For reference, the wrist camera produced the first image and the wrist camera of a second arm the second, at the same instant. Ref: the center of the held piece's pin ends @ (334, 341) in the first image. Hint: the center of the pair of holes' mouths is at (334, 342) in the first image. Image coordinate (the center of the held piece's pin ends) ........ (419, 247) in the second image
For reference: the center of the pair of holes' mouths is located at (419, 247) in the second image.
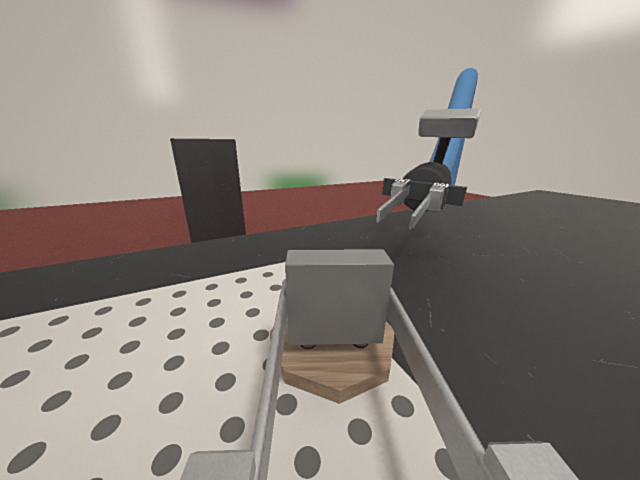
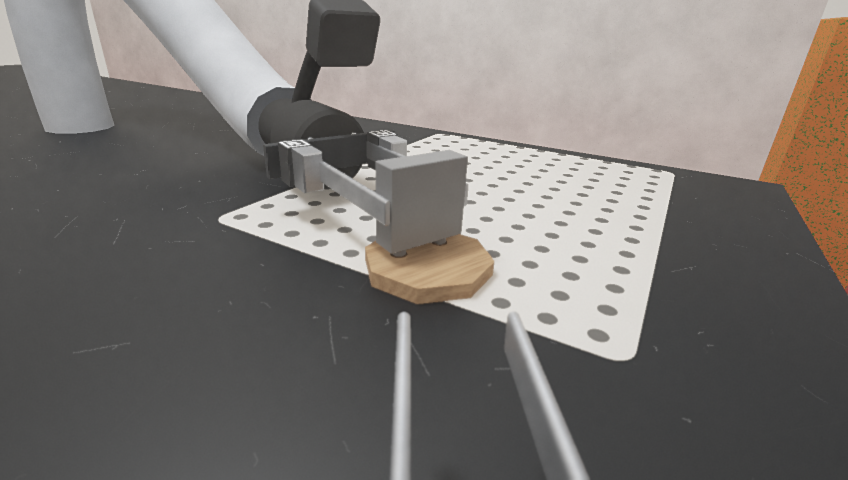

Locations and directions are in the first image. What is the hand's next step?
It's lined up and straight, so slide it straight in.

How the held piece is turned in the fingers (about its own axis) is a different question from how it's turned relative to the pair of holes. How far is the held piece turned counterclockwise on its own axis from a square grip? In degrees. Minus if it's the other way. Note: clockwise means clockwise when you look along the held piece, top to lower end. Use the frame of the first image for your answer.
0.0
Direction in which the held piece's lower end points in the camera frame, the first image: [-0.01, 0.93, 0.37]
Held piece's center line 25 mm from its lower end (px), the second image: (421, 208)
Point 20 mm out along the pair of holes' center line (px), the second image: (420, 216)
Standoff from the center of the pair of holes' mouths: 0 mm
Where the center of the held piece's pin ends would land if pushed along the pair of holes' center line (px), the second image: (419, 247)
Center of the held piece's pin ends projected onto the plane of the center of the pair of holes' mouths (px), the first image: (334, 342)
